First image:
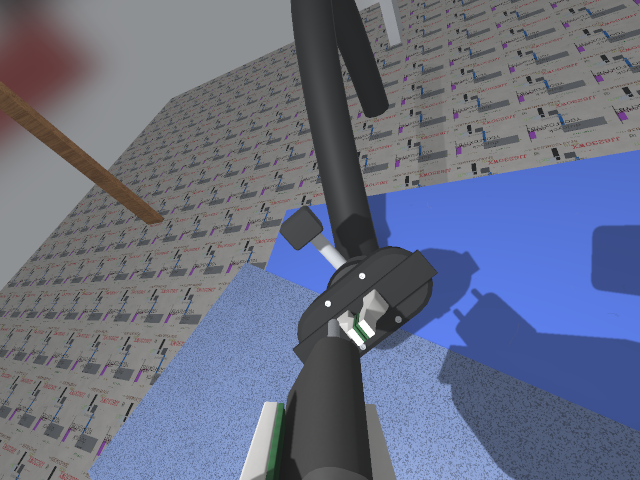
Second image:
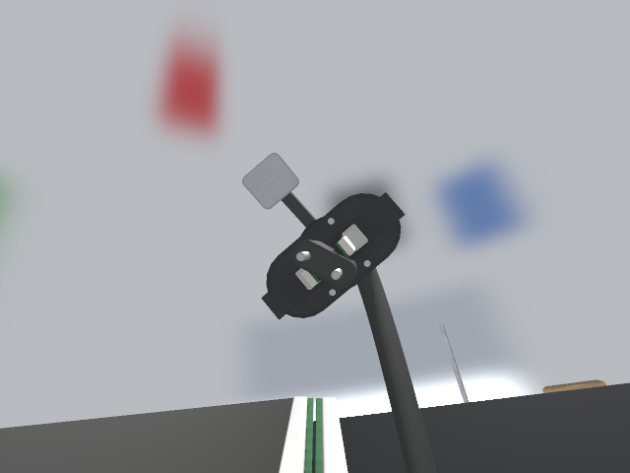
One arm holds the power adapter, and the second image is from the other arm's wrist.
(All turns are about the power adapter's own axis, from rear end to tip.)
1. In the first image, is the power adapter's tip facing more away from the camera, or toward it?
away

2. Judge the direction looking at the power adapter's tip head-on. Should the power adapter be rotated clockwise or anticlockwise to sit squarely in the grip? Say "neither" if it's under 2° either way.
clockwise

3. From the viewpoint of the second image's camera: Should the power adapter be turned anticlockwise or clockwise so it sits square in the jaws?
clockwise
